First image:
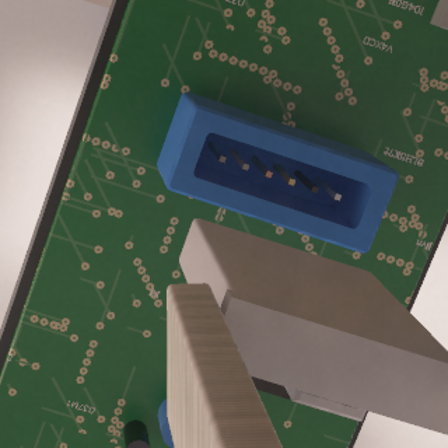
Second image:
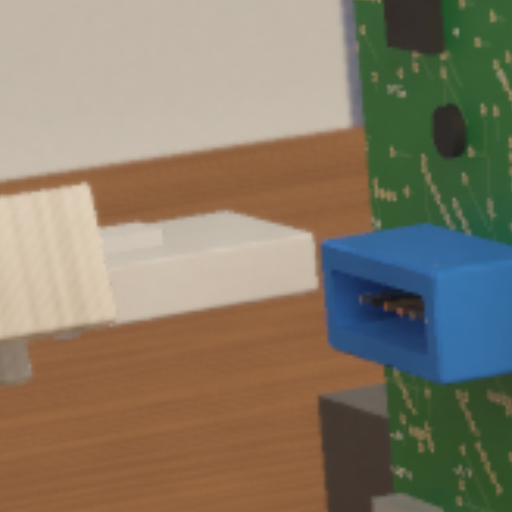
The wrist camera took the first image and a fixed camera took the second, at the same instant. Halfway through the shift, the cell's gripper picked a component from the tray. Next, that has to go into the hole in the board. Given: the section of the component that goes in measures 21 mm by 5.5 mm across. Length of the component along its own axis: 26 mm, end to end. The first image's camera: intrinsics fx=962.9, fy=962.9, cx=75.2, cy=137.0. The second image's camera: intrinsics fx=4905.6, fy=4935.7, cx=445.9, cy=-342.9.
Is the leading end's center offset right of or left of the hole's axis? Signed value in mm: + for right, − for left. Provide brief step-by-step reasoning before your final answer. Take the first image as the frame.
Leading end at (275, 267), hole at (283, 181)
Gap along the axis ≈ 10.8 mm
Pushed straight in, it lands at (255, 238)
Its miss has a component of 25.4 px left
Scale that way ≈ 8.27 px/mm
Offset = 25.4 / 8.27 = 3.1 mm
Answer: -3.1

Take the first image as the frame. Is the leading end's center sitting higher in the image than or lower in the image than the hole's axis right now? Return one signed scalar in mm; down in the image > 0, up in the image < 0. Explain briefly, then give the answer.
Leading end at (275, 267), hole at (283, 181)
Gap along the axis ≈ 10.8 mm
Pushed straight in, it lands at (255, 238)
Its miss has a component of 57.2 px down in the image
Scale that way ≈ 8.04 px/mm
Offset = 57.2 / 8.04 = 7.1 mm
Answer: +7.1

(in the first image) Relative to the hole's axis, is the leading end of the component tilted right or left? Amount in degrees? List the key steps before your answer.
Leading end at (275, 267)
20 mm back along its center line: (324, 338)
If it were straight, that would be at (324, 339)
The difference has a component of 0.7 px right
At about 11.09 px/mm, that's 0.7 / 11.09 = 0.1 mm
Its rear end leans asin(0.1 / 20) = 0° that way
Answer: 0°

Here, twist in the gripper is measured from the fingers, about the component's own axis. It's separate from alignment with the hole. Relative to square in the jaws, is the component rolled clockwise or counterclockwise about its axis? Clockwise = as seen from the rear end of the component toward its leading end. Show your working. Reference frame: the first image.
Across its leading end, its midline runs from (266, 289) to (283, 244)
Square in the fingers, that would run from (274, 290) to (275, 243)
So it's rolled about 19° clockwise
Answer: Clockwise
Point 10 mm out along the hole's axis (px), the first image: (304, 202)
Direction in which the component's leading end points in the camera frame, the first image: [-0.02, -0.19, 0.98]
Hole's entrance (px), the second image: (378, 311)
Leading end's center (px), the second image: (272, 249)
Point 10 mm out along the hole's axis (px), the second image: (284, 327)
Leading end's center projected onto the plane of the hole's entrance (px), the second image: (374, 233)

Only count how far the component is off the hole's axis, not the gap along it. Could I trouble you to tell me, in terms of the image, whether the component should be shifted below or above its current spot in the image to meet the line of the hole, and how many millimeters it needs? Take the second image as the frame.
Below, 7.5 mm

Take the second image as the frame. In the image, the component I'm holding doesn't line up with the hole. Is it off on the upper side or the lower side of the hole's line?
upper
